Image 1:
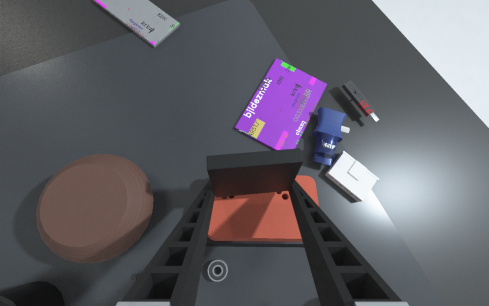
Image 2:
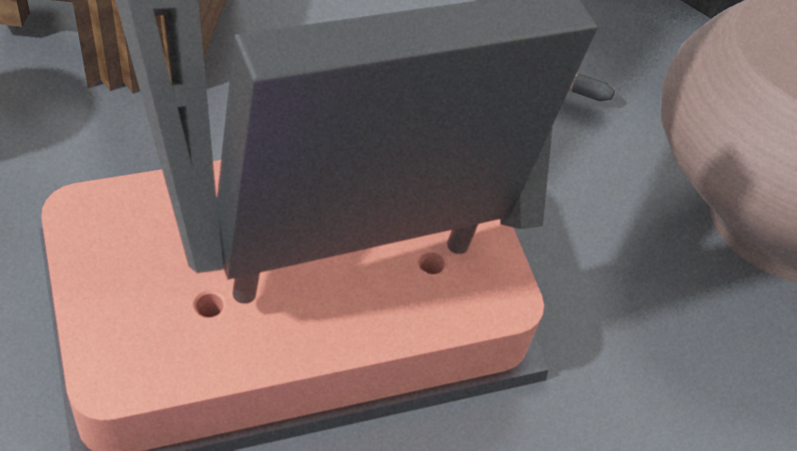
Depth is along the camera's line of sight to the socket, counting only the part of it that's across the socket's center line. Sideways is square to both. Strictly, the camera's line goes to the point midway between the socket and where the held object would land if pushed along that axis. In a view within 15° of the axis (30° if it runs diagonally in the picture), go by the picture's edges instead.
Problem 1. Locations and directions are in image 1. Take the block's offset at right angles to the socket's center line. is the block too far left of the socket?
yes
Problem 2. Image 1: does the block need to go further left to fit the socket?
no
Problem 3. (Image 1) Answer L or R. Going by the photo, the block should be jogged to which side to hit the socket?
R
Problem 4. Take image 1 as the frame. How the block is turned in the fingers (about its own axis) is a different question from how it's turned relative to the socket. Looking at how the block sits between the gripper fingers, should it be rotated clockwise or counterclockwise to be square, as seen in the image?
Clockwise
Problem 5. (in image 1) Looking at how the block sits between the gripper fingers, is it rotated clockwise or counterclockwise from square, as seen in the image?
Counterclockwise
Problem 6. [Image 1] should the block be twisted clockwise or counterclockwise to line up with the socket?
clockwise
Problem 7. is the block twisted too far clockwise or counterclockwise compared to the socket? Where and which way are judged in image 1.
counterclockwise
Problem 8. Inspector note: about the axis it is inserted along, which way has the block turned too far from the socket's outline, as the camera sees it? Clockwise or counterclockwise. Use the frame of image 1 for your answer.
counterclockwise
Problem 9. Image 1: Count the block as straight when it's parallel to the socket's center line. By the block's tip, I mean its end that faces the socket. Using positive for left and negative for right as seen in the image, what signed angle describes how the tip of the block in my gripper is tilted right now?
-5°
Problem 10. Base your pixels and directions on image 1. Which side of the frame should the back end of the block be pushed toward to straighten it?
Right
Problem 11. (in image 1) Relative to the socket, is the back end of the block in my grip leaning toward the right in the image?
No
